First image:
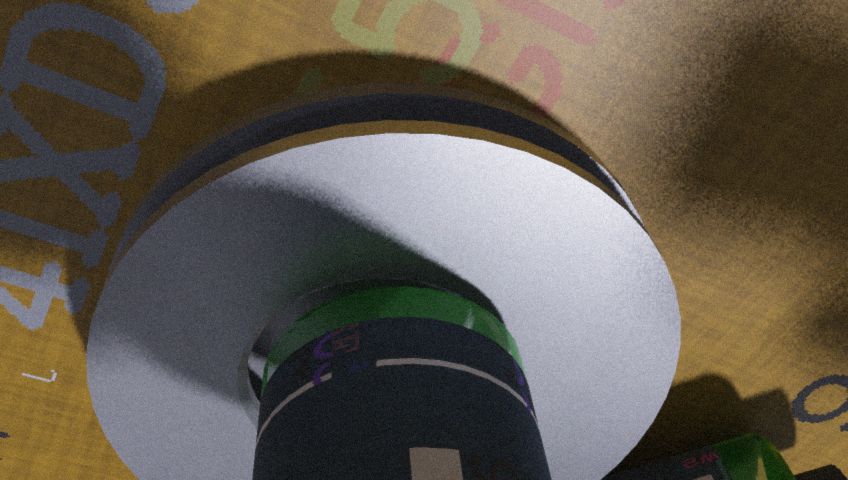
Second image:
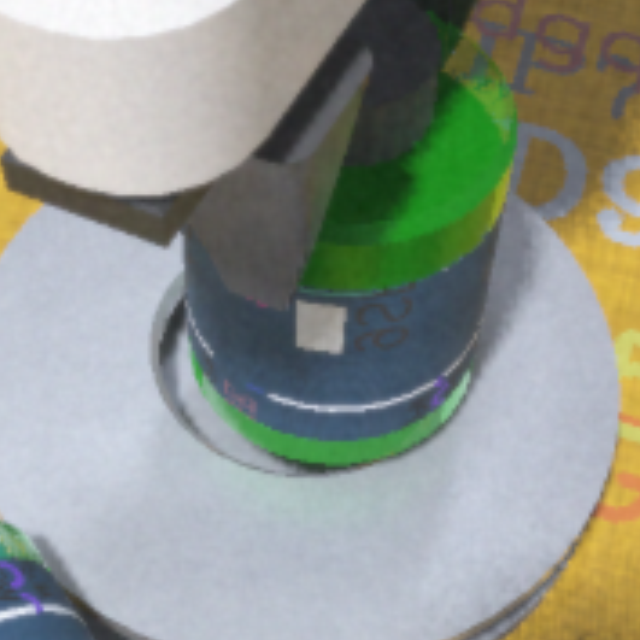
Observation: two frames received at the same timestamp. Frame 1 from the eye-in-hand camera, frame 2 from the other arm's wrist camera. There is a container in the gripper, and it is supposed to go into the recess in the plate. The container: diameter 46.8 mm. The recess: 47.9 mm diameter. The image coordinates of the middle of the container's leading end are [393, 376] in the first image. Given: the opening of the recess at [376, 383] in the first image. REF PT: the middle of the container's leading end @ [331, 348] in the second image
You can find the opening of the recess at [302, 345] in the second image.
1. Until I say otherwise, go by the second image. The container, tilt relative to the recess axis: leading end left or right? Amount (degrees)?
1° right

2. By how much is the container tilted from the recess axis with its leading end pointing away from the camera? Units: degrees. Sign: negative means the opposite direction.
-1

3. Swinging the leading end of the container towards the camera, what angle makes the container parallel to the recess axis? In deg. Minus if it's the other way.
-1

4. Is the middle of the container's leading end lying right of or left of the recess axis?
right

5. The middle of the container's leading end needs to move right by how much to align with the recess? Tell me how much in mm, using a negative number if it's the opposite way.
-4.8

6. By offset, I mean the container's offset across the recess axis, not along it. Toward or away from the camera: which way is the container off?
Toward the camera

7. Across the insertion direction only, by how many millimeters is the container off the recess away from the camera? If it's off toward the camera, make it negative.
-1.8 mm
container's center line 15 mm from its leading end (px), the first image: [398, 443]
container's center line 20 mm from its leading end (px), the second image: [335, 278]
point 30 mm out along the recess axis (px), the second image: [311, 239]
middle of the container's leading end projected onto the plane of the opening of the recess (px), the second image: [330, 356]
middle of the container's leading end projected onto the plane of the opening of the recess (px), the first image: [392, 366]

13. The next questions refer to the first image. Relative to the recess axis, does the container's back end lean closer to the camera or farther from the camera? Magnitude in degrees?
1° farther

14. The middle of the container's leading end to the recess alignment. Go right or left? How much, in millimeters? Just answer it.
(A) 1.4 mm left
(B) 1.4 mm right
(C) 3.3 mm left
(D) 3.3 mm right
C

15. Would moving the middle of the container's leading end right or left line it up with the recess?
left
